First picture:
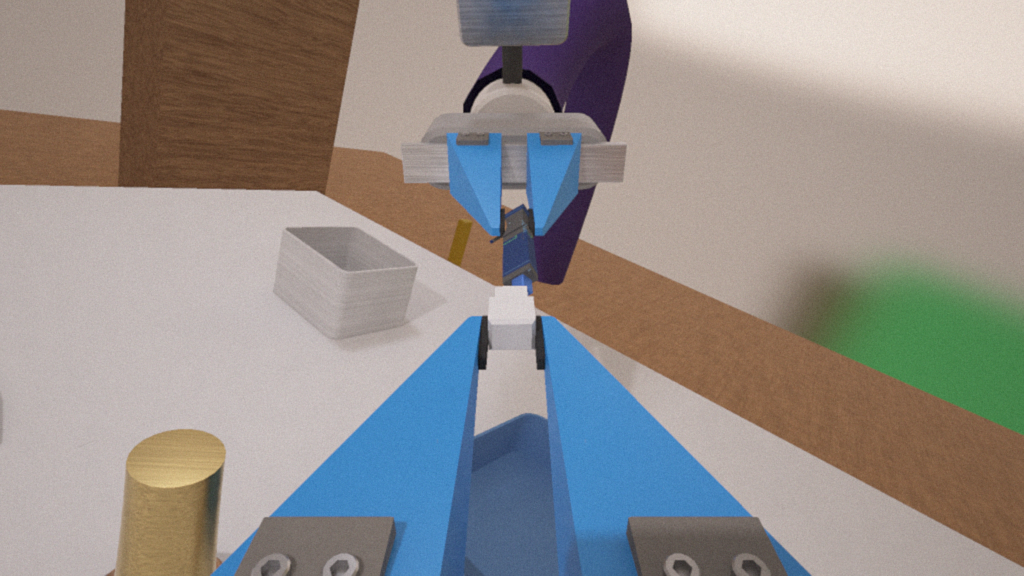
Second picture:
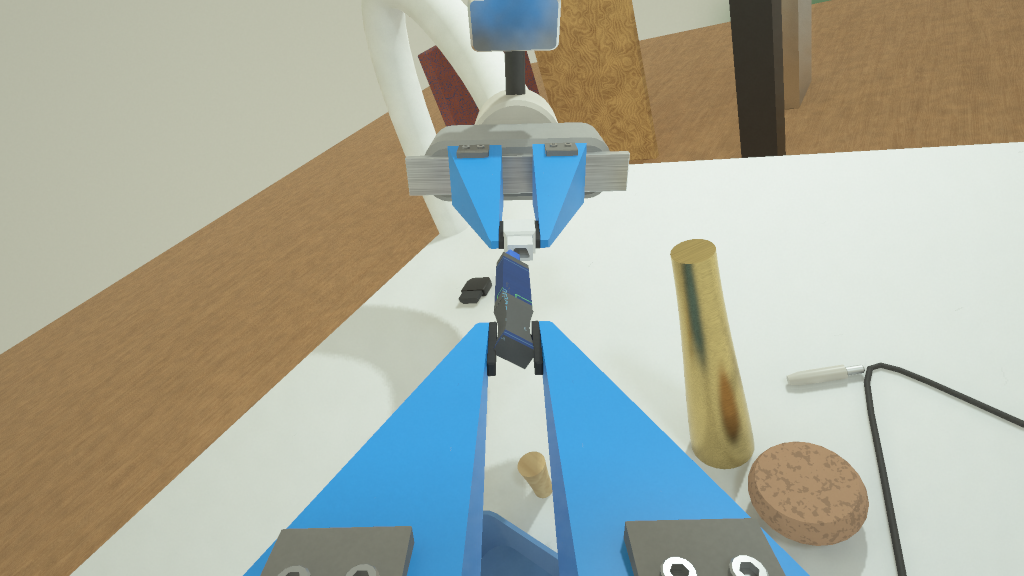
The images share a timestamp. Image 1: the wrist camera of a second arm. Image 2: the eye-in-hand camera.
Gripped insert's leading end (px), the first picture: [520, 293]
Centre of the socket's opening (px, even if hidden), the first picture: [510, 295]
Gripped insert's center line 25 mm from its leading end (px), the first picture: [519, 258]
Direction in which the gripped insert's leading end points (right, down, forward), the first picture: [0.01, 0.49, -0.87]
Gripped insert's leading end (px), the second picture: [512, 255]
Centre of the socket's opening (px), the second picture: [520, 253]
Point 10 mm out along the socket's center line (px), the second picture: [521, 264]
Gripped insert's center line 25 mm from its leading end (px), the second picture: [512, 283]
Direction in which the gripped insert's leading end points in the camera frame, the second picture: [-0.01, -0.43, 0.90]
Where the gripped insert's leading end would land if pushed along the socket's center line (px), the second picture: [512, 253]
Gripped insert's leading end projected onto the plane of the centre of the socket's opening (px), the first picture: [521, 296]

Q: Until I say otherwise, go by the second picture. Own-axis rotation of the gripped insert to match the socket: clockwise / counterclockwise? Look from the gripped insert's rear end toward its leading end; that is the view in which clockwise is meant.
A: Counterclockwise

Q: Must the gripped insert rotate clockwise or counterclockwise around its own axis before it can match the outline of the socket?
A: Counterclockwise

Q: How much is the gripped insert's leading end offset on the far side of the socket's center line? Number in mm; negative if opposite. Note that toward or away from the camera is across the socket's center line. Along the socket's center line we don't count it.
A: 0.1

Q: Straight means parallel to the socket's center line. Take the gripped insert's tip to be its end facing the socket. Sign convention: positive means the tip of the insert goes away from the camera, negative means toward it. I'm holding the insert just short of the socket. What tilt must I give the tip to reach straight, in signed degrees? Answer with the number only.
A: -3

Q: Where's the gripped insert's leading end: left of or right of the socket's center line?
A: Left

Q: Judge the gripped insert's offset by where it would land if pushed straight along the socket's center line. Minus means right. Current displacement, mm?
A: 3.1 mm
